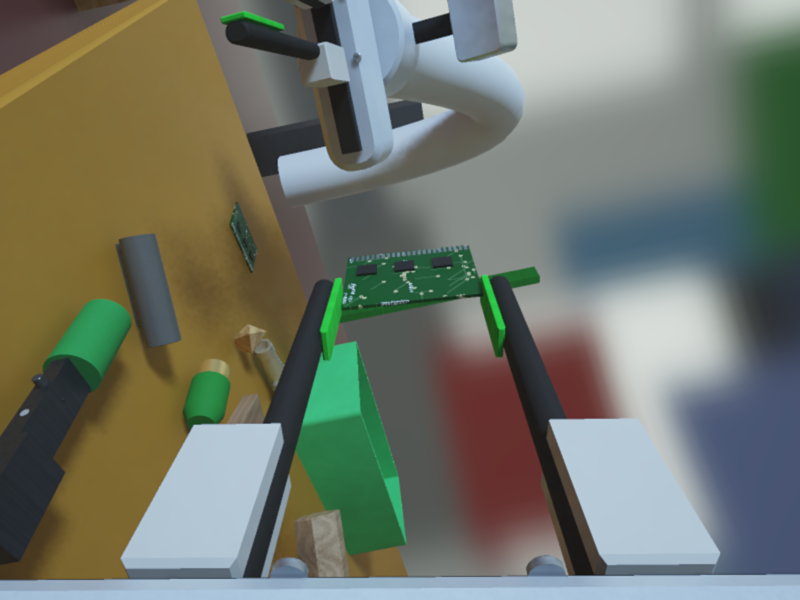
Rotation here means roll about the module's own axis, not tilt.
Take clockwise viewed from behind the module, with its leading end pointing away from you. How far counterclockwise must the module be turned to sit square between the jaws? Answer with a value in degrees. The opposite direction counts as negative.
-4
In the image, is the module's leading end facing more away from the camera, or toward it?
away
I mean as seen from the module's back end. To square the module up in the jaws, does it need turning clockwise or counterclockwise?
clockwise
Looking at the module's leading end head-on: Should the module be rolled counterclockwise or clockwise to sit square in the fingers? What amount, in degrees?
4 degrees counterclockwise
